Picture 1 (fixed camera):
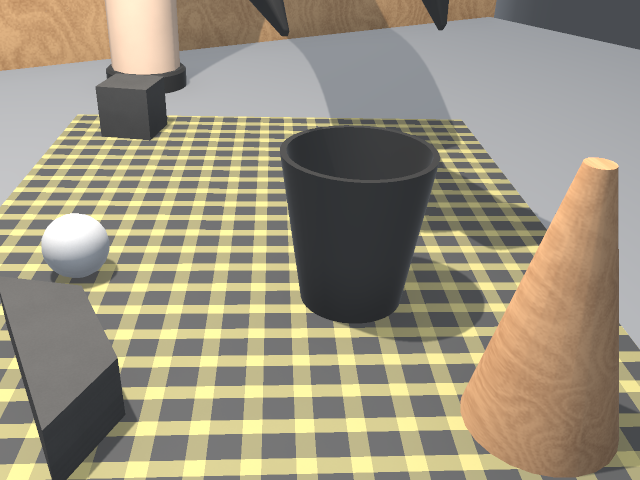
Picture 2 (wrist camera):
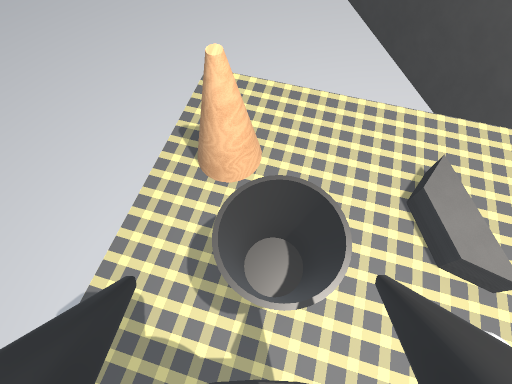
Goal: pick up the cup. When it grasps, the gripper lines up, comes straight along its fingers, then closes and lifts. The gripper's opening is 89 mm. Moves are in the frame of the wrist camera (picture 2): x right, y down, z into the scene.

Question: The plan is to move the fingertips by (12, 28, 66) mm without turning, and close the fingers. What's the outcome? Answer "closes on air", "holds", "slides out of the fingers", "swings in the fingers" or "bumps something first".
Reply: slides out of the fingers

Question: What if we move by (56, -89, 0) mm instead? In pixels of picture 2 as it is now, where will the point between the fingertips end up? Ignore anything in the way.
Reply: (406, 41)

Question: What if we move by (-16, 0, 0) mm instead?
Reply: (212, 280)

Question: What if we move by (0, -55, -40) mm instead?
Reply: (255, 93)

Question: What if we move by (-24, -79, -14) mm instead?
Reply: (181, 46)
